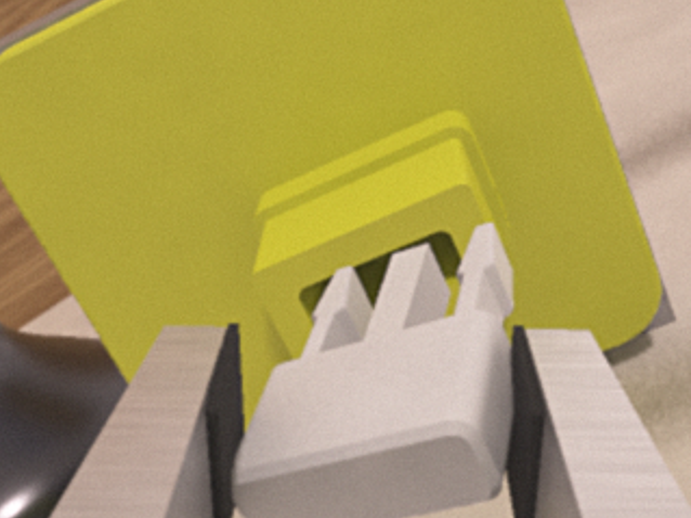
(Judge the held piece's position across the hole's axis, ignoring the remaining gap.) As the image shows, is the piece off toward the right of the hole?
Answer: Yes

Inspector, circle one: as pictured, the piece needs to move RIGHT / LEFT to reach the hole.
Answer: Left

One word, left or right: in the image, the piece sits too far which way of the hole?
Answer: right

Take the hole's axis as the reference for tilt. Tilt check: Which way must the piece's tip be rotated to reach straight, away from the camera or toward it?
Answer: The tip must be rotated 7.4° away from the camera.

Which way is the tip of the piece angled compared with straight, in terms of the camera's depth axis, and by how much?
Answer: Toward the camera, 7.4°

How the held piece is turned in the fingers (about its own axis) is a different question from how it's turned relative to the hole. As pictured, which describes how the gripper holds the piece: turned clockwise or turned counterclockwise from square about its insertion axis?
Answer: It's held turned counterclockwise from square.

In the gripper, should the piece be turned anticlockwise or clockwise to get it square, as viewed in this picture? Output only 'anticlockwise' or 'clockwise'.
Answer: clockwise

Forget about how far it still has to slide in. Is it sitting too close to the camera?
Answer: Yes

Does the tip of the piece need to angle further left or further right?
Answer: Further left

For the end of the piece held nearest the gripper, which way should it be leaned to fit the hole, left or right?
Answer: right

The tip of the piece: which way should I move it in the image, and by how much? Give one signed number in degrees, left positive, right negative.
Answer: 10.5°
